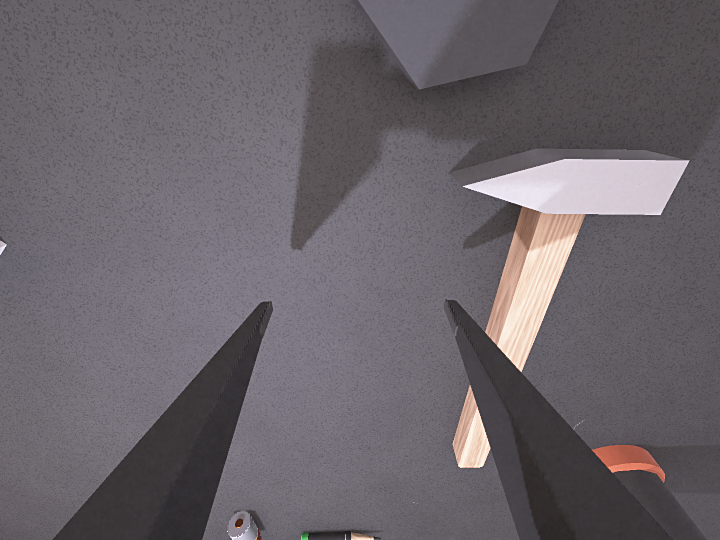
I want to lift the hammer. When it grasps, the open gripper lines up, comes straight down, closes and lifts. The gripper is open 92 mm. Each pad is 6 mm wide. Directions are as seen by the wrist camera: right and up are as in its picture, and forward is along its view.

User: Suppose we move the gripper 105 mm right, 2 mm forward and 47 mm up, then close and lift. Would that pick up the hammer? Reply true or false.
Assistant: true

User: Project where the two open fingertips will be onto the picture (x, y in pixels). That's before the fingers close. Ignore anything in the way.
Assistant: [467, 217] and [637, 216]

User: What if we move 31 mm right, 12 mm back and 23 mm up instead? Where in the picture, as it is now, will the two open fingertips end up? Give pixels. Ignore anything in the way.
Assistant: [328, 261] and [514, 259]

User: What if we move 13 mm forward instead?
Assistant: [278, 302] and [438, 301]

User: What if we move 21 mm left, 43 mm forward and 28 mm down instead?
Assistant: [258, 339] and [395, 338]

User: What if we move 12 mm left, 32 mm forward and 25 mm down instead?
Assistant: [267, 339] and [411, 337]

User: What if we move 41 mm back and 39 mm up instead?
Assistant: [243, 219] and [471, 217]

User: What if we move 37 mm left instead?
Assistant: [203, 305] and [374, 303]
